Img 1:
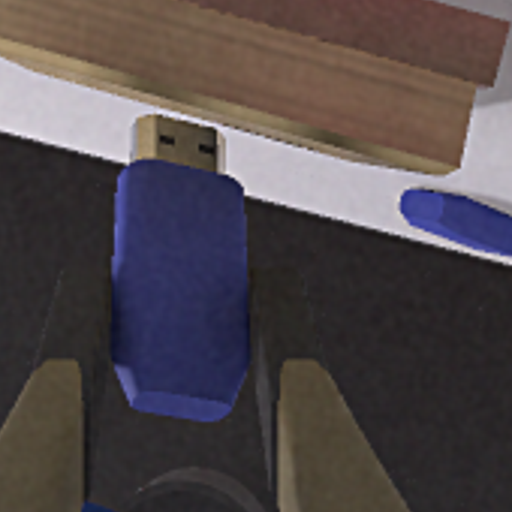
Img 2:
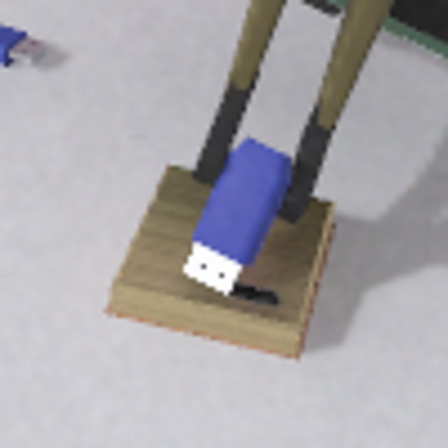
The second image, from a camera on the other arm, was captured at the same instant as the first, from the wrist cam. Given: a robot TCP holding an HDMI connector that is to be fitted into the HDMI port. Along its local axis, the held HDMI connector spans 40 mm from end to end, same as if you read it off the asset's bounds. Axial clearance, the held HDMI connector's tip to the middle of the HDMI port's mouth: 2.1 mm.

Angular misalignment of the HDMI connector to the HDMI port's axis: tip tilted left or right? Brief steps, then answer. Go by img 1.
Tip at x=180, y=128
30 mm back along its center line: x=180, y=327
If it were straight, that would be at x=124, y=338
The difference has a component of 53.6 px right
At about 7.44 px/mm, that's 53.6 / 7.44 = 7.2 mm
Its back end leans asin(7.2 / 30) = 14° that way, so its tip points left
So: Left
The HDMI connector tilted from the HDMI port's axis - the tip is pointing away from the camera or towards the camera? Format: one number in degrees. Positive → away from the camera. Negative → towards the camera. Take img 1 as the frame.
35
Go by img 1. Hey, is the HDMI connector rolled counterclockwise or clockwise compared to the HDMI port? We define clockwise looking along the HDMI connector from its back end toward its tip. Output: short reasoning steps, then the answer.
Across its tip, its midline runs from x=136, y=117 to x=223, y=138
Matched to the HDMI port, that would run from x=133, y=125 to x=227, y=130
So it's rolled about 16° clockwise
So: Clockwise
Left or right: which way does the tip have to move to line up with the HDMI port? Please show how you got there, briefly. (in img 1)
Tip at x=180, y=128, HDMI port at x=267, y=137
Gap along the axis ≈ 2.1 mm
Pushed straight in, it lands at x=184, y=114
Its miss has a component of 86.1 px left
Scale that way ≈ 6.81 px/mm
Offset = 86.1 / 6.81 = 12.6 mm
So: Right
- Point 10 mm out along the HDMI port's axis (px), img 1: x=250, y=206
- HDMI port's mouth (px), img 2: x=253, y=294
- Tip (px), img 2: x=208, y=283
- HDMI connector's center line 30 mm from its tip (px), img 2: x=253, y=181
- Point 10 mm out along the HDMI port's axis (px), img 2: x=257, y=267
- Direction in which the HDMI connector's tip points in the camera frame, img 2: [-0.41, 0.88, 0.26]
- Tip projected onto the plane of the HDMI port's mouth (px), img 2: x=207, y=289
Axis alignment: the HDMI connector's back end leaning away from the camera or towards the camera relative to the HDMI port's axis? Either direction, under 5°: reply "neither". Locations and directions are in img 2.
Away
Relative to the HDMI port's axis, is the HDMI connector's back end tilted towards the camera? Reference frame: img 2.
No
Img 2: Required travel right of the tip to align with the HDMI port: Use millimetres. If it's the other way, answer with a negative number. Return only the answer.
12.7
